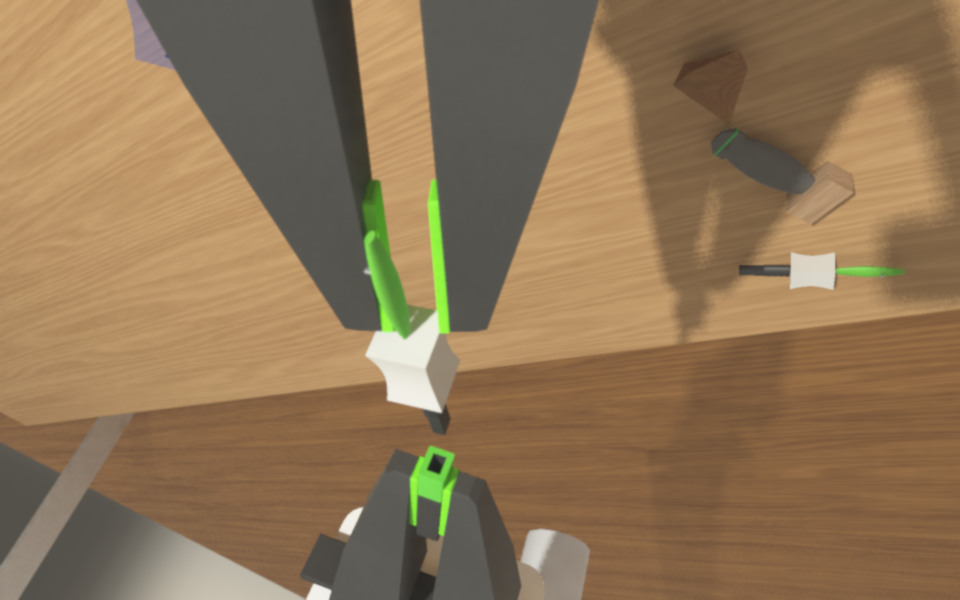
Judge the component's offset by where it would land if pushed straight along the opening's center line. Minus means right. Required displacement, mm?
0.7 mm

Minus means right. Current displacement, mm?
-0.7 mm

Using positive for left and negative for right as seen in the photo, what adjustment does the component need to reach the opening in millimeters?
+0.7 mm

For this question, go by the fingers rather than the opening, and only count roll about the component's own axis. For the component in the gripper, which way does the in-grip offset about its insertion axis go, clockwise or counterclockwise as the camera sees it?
clockwise

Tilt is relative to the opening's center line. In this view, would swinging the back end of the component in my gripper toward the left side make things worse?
Yes

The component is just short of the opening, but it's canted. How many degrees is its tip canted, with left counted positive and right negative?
-11.5°

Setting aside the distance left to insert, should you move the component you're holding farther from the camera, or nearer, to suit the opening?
Nearer

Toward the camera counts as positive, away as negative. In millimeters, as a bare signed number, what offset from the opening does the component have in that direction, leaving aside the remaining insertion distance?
-3.1

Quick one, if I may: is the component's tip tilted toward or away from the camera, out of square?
Away

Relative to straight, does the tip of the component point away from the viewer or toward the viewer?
away

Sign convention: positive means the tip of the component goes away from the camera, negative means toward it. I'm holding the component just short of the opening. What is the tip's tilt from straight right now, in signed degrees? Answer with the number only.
4.9
